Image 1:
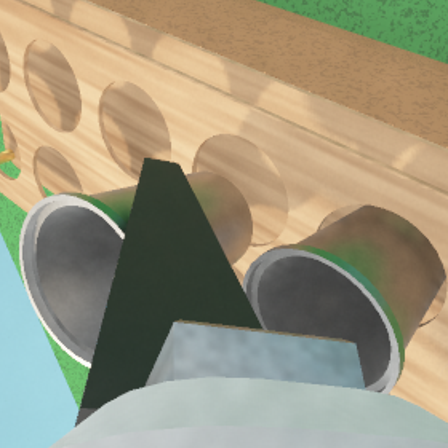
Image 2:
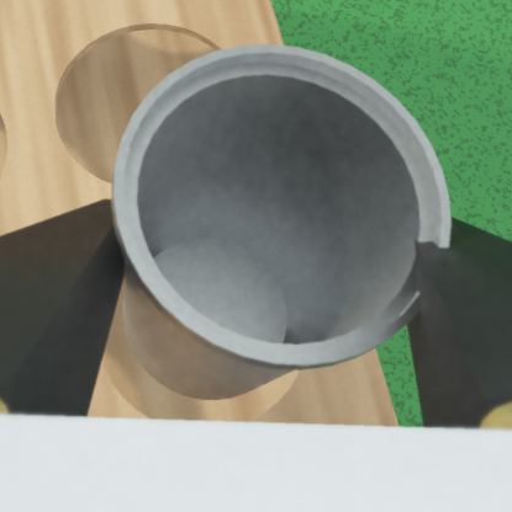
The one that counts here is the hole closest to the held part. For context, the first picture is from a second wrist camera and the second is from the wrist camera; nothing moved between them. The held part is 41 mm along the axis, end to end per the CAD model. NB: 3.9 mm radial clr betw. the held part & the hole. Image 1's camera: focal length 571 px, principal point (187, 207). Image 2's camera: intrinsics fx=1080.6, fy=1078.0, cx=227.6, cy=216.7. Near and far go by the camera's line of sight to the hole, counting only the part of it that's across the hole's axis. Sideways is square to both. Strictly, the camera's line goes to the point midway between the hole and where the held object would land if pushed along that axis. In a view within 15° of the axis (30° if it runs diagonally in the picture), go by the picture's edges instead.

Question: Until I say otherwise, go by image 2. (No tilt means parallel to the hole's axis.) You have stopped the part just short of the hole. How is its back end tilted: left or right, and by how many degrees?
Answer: Right, 11°

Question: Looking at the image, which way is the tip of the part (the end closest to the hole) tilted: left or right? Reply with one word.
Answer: left

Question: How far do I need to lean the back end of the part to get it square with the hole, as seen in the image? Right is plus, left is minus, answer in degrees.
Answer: -11°

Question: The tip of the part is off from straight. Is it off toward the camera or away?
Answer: away

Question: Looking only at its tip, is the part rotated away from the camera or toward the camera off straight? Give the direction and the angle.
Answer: Away from the camera, 3°

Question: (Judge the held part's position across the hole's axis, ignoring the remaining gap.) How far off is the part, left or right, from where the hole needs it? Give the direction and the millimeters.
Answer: 0.8 mm right

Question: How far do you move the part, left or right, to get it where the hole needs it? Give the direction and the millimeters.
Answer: 0.8 mm left

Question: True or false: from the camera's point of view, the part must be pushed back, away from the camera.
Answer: True

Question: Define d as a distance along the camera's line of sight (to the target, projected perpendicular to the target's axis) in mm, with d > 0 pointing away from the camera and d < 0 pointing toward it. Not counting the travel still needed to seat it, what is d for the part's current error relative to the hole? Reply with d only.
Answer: -2.9
